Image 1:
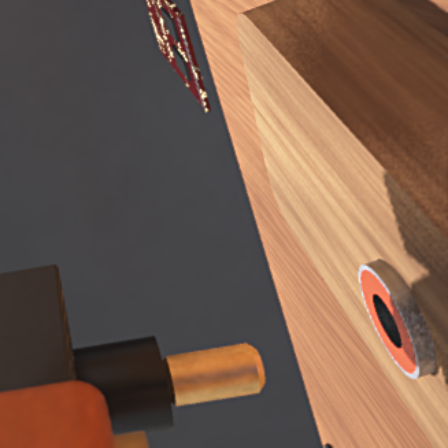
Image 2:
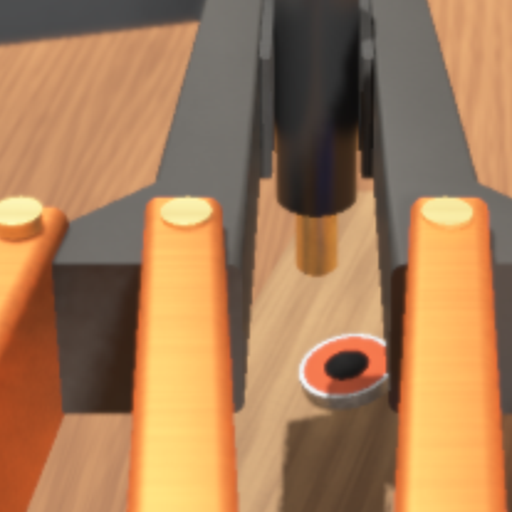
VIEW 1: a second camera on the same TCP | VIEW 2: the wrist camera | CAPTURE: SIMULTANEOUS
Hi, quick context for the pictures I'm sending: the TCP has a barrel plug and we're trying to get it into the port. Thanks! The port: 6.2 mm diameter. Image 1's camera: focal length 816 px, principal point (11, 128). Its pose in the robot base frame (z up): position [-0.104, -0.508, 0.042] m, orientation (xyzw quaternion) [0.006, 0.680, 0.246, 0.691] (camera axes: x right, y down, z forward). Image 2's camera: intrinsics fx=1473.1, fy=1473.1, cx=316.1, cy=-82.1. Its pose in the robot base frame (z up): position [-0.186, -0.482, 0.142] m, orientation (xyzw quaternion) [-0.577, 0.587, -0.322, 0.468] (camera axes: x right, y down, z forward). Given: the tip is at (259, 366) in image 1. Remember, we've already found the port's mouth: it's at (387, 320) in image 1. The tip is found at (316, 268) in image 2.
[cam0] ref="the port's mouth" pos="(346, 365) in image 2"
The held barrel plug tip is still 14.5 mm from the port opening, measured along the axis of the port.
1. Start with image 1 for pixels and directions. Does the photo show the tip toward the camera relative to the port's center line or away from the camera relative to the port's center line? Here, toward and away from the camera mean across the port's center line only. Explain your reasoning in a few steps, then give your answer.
Image 1: tip at (259, 366), port at (387, 320)
Image 2: tip at (316, 268), port at (346, 365)
Let g be the gap along the axis, d the offset away from image 1's camera, and s the offset downward in image 1
s ≈ 0.3 mm
In image 1 it looks 14.6 mm out along the axis: 0.97 g + 0.24 d = 14.6
In image 2 it looks -1.2 mm across the axis (right is positive): -0.45 d - 0.89 s = -1.2
Solving: g = 14.5 mm, d = 2.1 mm
Answer: away
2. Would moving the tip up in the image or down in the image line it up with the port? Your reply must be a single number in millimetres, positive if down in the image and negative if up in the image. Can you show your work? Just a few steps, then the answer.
Tip at (259, 366), port at (387, 320)
Gap along the axis ≈ 14.5 mm
Pushed straight in, it lands at (383, 325)
Its miss has a component of 3.3 px down in the image
Scale that way ≈ 9.71 px/mm
Offset = 3.3 / 9.71 = 0.3 mm
Answer: -0.3
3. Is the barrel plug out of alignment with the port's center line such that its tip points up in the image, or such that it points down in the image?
down
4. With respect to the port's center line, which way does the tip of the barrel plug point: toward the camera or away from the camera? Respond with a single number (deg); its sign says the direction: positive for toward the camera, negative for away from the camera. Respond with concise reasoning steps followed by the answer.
If it were straight, the barrel plug would be seen about 84° from end-on
It's seen about 79° from end-on
Its rear end leans 84 - 79 = 5° toward the camera, so its tip points away from the camera
Answer: -5
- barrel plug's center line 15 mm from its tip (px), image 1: (128, 387)
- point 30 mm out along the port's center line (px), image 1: (127, 407)
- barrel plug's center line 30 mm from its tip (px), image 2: (316, 60)
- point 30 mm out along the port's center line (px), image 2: (305, 170)
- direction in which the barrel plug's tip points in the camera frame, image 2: [0.00, 0.94, 0.35]
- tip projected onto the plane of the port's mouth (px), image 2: (335, 359)
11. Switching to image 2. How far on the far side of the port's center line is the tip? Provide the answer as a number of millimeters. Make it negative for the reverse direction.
+1.7
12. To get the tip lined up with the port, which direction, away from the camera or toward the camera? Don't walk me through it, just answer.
toward
